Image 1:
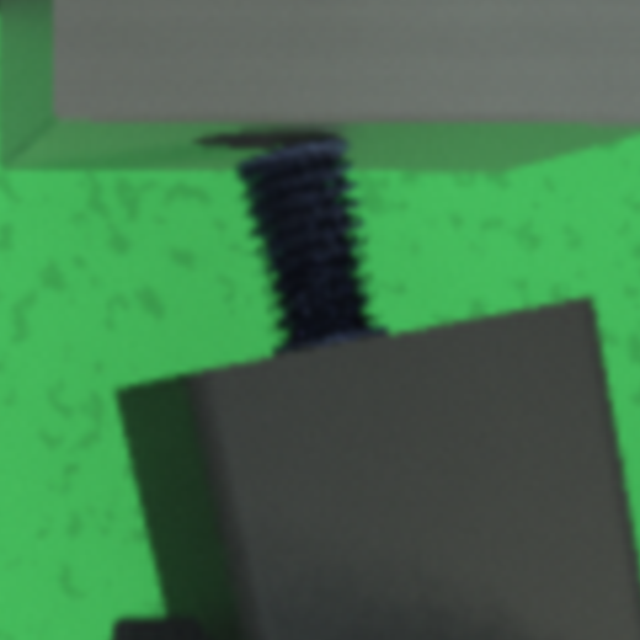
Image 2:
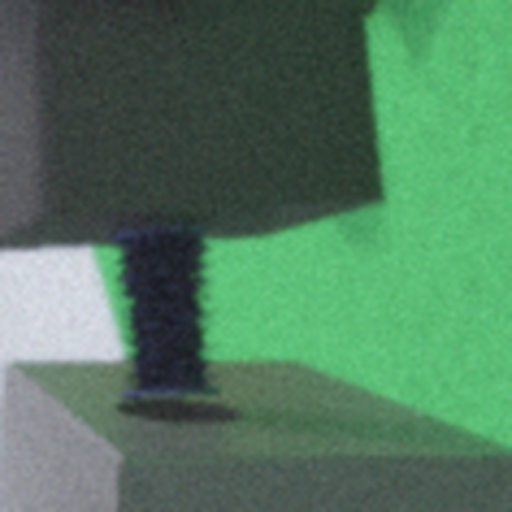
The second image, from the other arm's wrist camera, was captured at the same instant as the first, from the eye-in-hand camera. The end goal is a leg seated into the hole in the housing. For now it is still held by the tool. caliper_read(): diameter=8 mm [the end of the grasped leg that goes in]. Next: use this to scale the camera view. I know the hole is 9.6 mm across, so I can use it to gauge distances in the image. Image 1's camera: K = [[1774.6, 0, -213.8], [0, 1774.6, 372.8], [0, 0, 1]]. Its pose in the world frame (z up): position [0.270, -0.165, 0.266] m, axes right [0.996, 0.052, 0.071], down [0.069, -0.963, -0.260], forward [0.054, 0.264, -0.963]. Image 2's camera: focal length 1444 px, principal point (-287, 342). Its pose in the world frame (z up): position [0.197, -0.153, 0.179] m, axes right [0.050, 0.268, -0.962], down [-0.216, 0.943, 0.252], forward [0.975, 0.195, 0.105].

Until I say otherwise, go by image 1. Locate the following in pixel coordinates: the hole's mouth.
(266, 139)

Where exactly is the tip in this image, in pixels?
(290, 152)

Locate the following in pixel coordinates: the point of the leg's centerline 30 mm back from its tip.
(381, 593)

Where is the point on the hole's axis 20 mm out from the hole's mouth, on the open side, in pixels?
(265, 437)

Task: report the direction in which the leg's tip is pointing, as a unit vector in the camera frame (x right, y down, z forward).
[-0.19, -0.98, 0.05]

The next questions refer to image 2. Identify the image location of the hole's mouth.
(177, 410)

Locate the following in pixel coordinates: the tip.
(171, 396)

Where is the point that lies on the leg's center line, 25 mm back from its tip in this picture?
(150, 82)

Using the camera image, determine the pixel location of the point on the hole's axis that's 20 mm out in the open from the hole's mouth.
(190, 152)

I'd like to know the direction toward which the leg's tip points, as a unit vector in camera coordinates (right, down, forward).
[0.05, 1.00, -0.04]

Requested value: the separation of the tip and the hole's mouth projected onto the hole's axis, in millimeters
0.9 mm

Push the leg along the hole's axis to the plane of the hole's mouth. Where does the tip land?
(170, 406)

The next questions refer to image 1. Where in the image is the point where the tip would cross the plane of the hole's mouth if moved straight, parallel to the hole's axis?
(290, 139)

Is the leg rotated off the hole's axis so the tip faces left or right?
Left

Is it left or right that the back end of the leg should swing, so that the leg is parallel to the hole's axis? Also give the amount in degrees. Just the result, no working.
Left, 11°

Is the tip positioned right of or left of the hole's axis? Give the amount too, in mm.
Right, 1.5 mm
